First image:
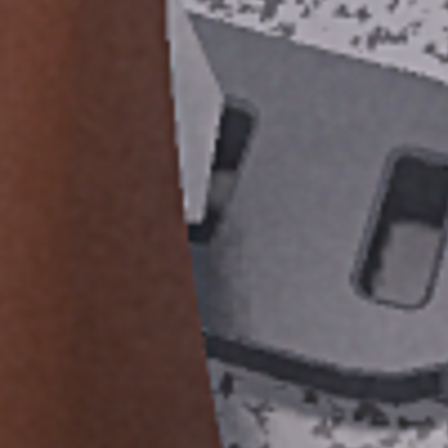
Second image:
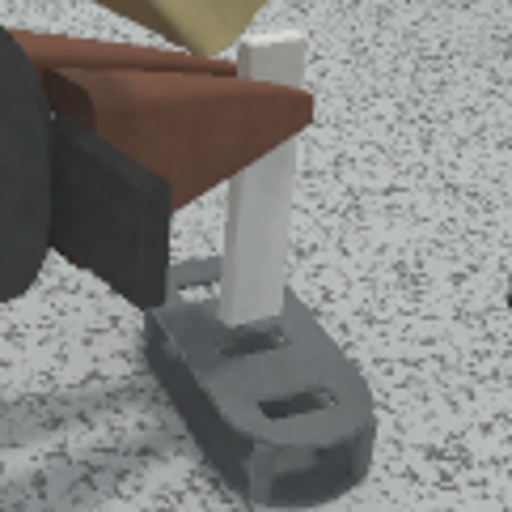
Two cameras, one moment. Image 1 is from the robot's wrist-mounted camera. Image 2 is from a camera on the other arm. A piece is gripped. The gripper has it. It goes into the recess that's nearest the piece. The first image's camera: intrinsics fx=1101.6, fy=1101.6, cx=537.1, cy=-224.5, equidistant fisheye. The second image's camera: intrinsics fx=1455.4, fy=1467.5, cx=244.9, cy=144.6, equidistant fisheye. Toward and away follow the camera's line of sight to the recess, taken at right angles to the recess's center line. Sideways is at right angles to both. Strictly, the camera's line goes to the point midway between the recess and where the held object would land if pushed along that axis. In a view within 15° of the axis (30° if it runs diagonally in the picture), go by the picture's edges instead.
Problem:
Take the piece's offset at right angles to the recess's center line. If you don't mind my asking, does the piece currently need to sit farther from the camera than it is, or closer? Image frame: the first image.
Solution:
farther
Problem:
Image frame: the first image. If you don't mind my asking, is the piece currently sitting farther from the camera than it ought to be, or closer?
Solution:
closer
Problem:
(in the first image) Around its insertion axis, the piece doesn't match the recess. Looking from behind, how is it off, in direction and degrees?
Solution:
Counter-clockwise by 11°
